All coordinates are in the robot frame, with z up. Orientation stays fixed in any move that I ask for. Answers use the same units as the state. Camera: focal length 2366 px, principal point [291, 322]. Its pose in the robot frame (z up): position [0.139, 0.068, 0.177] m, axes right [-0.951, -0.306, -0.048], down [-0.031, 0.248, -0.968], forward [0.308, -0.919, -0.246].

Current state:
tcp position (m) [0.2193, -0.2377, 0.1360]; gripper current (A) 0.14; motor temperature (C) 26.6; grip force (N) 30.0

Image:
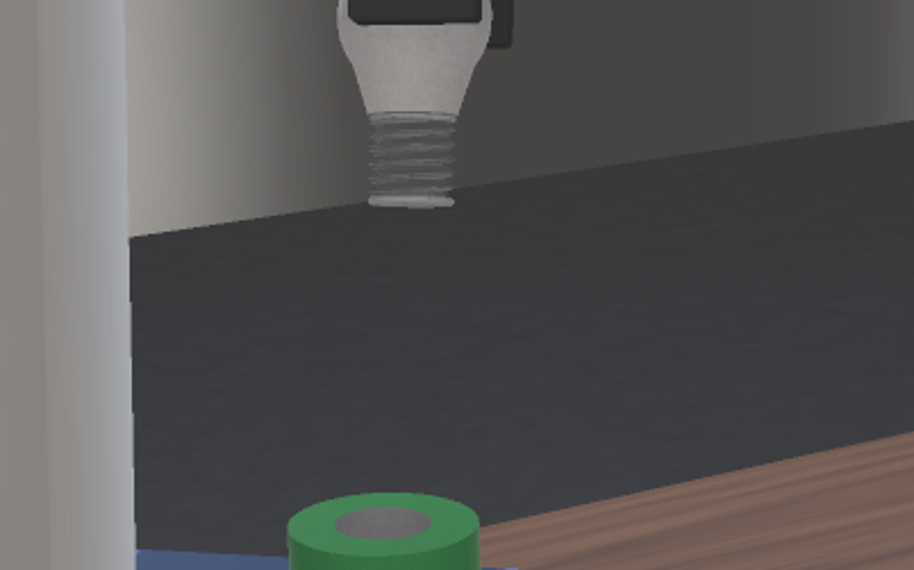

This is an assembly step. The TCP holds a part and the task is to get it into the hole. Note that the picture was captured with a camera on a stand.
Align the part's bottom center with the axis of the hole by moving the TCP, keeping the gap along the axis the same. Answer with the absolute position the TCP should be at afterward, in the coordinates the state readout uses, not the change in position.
[0.2199, -0.2204, 0.1360]
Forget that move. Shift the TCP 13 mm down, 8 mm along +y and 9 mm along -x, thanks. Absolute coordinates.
[0.2103, -0.2297, 0.1230]
